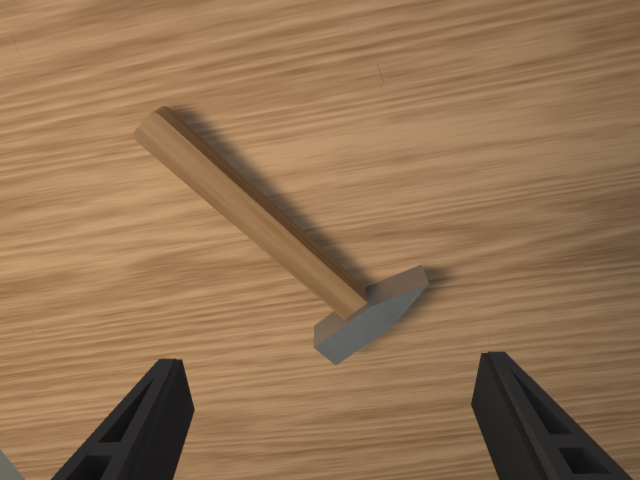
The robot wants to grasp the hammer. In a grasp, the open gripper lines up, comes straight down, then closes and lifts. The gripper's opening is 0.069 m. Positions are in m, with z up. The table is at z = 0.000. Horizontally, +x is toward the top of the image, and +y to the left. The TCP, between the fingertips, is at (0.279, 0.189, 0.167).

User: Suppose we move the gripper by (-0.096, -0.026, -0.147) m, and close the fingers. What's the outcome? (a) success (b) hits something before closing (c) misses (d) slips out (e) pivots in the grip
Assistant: a

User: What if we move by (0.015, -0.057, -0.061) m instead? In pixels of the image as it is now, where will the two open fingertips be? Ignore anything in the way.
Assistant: (391, 219) and (590, 214)

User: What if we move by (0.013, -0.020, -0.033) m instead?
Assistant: (280, 268) and (515, 263)

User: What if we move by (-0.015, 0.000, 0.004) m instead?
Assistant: (193, 437) and (470, 433)

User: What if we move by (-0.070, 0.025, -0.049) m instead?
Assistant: (186, 412) and (350, 409)

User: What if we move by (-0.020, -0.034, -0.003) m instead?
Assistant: (327, 429) and (584, 424)

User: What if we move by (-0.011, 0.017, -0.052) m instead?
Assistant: (185, 294) and (377, 289)

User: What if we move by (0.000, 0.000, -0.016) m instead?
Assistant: (205, 338) and (456, 333)
